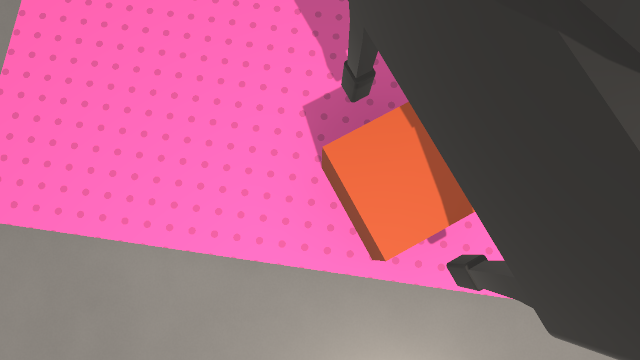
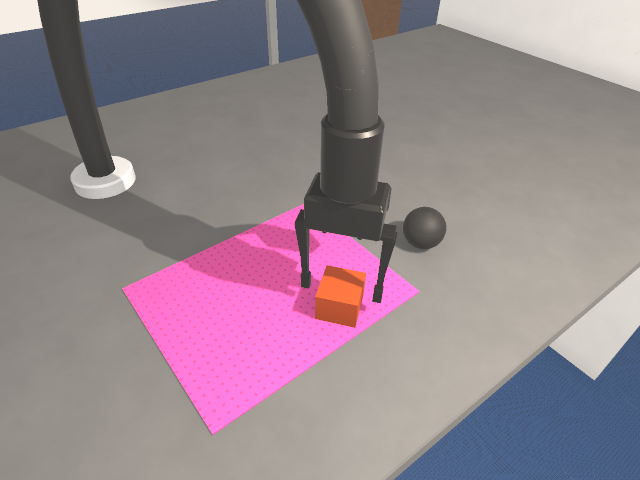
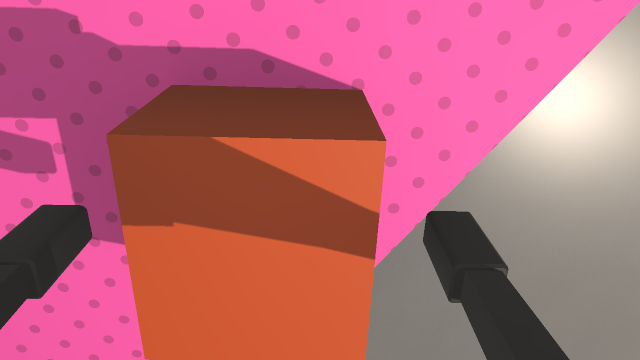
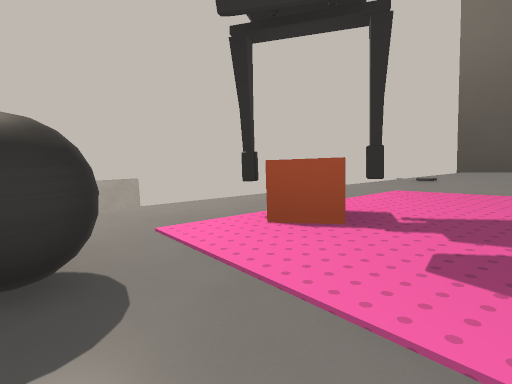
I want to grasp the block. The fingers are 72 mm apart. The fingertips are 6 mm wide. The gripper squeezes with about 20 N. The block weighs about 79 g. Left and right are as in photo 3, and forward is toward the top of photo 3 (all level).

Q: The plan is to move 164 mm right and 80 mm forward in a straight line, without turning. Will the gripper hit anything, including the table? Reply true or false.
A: true
